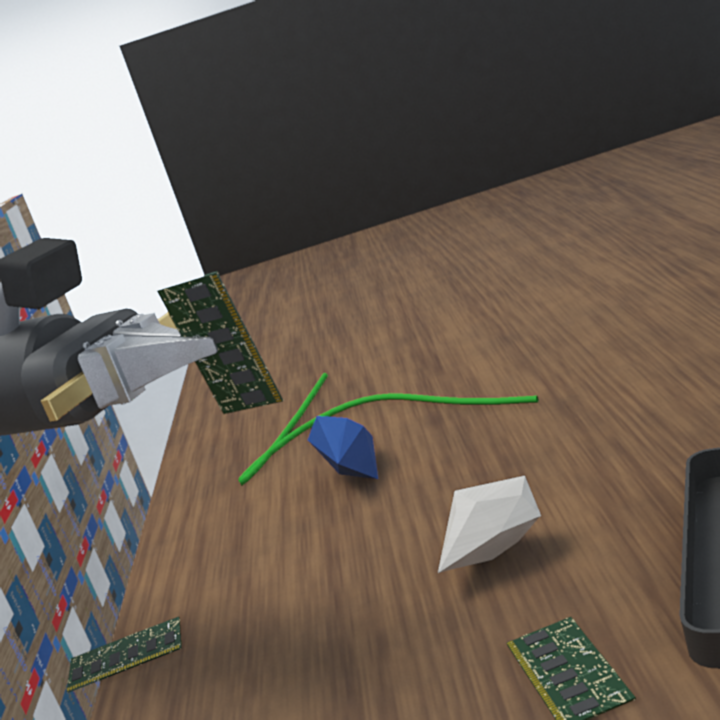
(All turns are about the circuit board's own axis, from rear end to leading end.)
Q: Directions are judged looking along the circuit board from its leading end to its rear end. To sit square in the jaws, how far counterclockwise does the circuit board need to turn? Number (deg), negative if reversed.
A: -6
